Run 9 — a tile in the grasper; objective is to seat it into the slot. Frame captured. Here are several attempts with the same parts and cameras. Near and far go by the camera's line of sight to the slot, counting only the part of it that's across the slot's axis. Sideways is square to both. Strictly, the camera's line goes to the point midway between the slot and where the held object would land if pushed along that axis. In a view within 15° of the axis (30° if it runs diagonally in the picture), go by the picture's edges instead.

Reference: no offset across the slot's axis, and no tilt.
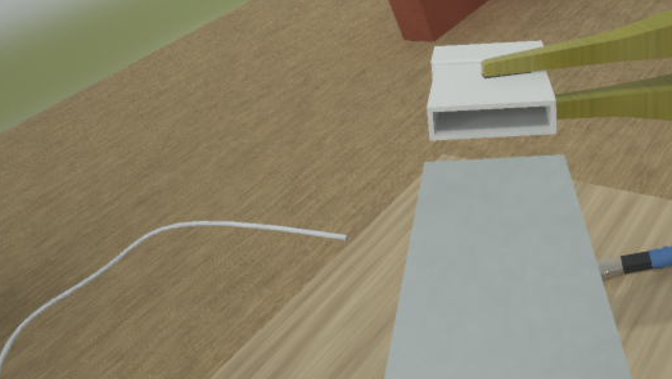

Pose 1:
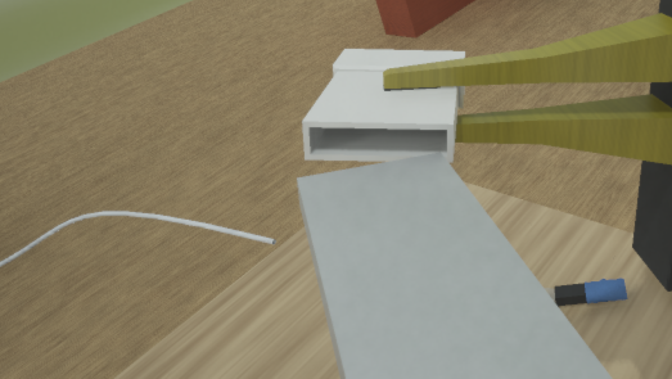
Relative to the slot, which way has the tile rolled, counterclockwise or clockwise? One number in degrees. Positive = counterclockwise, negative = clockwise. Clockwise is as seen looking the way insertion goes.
+2
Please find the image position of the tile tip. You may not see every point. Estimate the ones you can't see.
(372, 177)
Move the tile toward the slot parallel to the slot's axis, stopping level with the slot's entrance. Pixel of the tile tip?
(379, 155)

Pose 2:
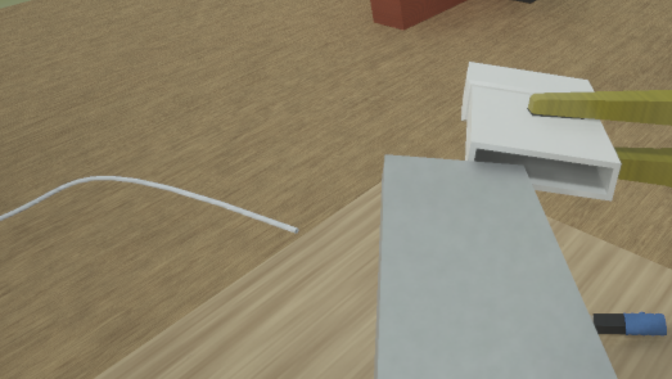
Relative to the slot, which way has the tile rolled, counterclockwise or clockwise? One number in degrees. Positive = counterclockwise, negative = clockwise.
+1
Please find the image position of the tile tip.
(453, 172)
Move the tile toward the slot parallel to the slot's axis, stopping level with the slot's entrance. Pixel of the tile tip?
(453, 167)

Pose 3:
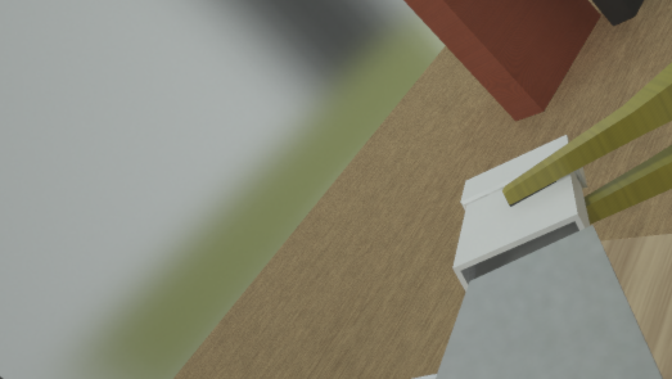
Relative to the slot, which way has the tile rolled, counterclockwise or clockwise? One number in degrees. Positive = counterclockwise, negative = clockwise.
-1
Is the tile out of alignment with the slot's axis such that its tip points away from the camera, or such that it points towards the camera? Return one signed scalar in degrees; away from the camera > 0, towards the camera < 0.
+15
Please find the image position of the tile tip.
(536, 265)
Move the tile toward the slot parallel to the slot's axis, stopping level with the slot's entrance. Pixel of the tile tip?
(536, 241)

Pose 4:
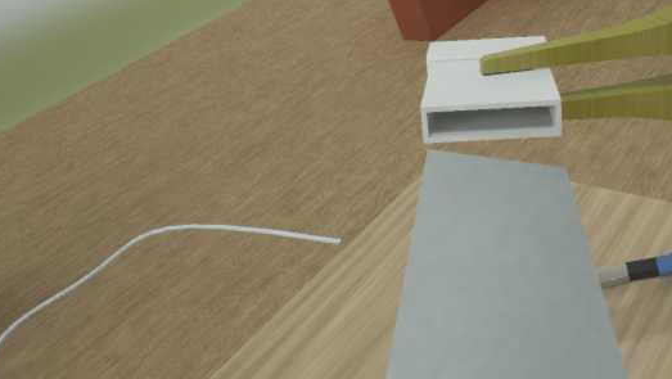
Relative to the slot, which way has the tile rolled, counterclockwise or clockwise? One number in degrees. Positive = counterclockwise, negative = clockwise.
-12
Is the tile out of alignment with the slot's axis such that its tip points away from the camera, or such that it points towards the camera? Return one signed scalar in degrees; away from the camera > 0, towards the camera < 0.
0
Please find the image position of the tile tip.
(494, 170)
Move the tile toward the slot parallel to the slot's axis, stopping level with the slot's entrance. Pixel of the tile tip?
(493, 140)

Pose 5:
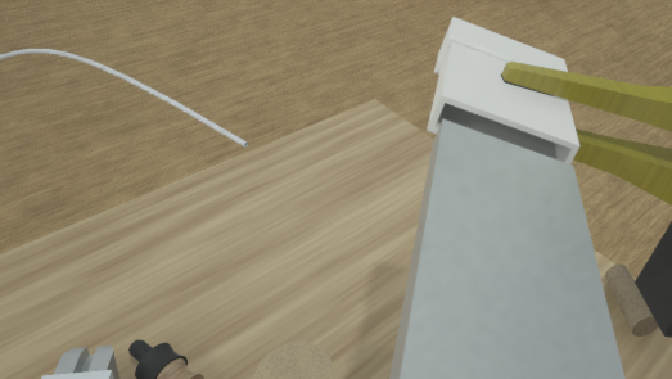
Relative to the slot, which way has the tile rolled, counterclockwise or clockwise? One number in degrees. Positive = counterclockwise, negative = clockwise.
0
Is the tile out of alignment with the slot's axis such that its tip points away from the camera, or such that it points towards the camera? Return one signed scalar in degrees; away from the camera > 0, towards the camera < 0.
0
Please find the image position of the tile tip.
(503, 153)
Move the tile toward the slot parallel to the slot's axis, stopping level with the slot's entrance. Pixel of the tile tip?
(503, 138)

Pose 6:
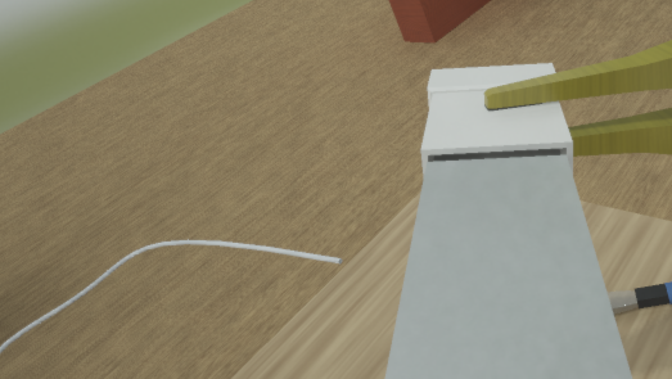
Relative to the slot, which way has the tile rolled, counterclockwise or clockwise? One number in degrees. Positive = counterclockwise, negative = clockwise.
0
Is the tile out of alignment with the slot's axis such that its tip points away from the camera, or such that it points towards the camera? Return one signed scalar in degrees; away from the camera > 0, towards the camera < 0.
0
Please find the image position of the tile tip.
(497, 170)
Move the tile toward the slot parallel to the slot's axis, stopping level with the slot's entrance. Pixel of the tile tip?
(496, 164)

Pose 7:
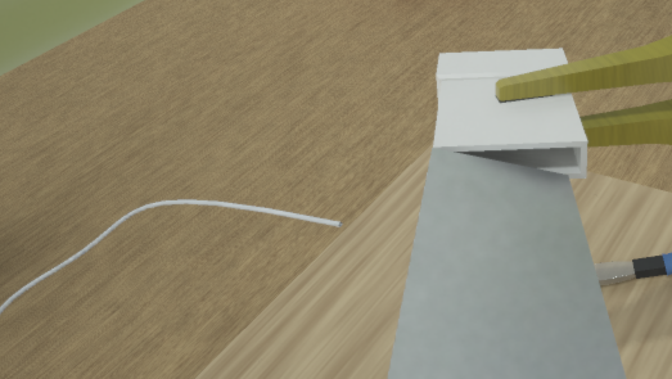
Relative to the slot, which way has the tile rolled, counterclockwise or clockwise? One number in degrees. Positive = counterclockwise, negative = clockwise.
-15
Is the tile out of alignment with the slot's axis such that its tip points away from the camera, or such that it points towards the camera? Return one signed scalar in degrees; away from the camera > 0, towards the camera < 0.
+5
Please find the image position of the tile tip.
(497, 173)
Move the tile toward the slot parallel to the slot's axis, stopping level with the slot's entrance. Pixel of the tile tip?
(497, 169)
